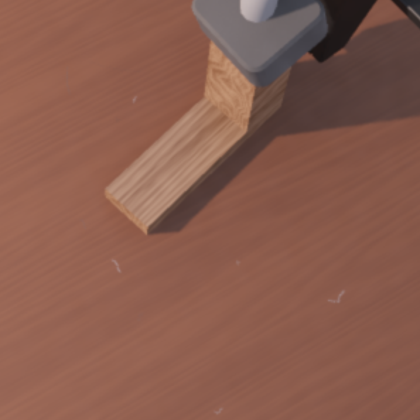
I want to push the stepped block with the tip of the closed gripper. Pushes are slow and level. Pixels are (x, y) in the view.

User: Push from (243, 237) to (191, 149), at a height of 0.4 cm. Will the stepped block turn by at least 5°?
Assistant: Yes
